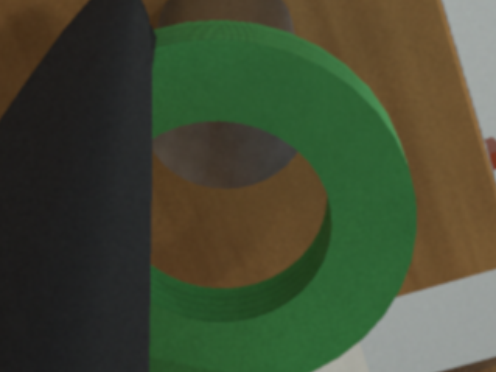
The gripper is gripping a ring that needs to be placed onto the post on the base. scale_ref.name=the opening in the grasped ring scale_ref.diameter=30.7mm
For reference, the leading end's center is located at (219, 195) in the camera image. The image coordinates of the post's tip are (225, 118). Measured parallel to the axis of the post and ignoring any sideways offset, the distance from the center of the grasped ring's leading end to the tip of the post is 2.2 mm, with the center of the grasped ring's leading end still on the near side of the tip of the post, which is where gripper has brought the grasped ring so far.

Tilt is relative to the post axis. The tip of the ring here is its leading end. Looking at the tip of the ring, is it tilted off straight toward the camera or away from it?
Away
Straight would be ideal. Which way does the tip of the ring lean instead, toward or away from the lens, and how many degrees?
Away from the lens, 4°
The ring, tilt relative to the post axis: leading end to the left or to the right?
right
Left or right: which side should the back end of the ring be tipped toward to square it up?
Right
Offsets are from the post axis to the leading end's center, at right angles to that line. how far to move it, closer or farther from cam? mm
closer, 11.2 mm
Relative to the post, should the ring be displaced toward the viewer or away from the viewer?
Toward the viewer
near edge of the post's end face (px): (225, 43)
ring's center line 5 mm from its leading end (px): (218, 215)
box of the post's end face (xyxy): [143, 43, 308, 188]
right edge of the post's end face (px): (308, 118)
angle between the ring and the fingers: 6 degrees
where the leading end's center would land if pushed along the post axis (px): (219, 185)
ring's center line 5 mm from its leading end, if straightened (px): (219, 217)
